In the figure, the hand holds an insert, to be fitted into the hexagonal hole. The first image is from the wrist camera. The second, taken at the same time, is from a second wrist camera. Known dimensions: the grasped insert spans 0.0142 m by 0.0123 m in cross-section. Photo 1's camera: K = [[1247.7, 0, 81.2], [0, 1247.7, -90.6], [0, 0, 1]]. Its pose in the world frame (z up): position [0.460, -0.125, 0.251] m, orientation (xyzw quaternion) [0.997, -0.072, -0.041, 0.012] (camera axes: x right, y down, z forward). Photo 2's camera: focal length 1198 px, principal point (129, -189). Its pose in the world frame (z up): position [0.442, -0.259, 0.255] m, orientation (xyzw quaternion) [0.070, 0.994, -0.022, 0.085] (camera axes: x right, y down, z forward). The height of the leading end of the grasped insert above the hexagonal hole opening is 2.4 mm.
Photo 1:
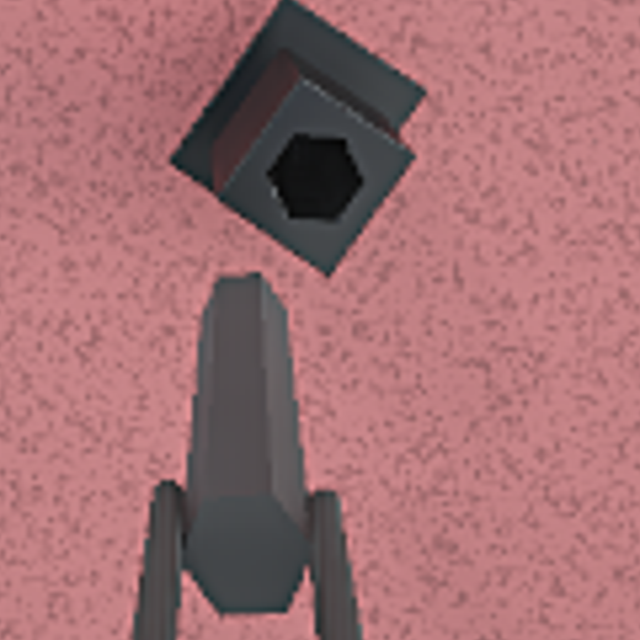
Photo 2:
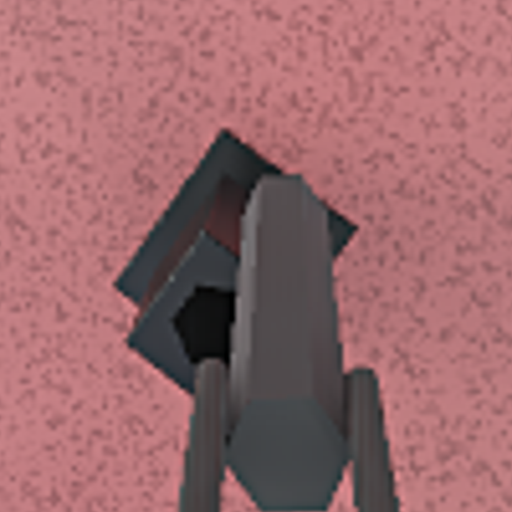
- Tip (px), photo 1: (243, 311)
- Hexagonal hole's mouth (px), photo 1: (315, 178)
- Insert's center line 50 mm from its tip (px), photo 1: (244, 436)
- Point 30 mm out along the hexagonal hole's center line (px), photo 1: (338, 229)
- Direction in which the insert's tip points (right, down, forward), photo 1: [0.13, 0.00, 0.99]
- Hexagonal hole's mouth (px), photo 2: (216, 328)
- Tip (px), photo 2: (285, 211)
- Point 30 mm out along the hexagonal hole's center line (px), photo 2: (196, 406)
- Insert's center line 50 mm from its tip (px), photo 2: (286, 337)
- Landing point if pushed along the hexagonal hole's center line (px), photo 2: (285, 207)
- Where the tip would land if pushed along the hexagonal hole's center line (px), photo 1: (242, 306)
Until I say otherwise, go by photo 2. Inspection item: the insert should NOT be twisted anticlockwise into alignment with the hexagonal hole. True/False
True
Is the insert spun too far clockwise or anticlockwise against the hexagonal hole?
anticlockwise
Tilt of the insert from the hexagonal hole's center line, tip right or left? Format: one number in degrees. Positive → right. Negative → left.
-3
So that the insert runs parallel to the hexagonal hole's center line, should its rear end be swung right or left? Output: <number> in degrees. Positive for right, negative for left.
-3
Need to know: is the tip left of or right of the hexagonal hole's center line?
Right
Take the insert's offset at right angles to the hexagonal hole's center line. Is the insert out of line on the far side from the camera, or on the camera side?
On the camera side, 24 mm.
